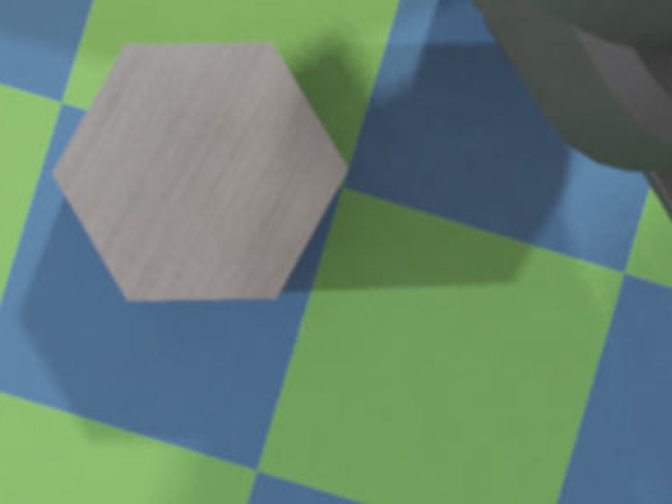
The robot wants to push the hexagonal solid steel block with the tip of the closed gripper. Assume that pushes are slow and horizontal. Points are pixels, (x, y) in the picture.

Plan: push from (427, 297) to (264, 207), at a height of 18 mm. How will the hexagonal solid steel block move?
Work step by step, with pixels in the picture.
In the picture, it goes mostly left.
The center of mass is at (203, 173).
The push's line passes through the center of mass.
Pushing left, through the center of mass, slides it with almost no turn.
Answer: It slides along with almost no turn.
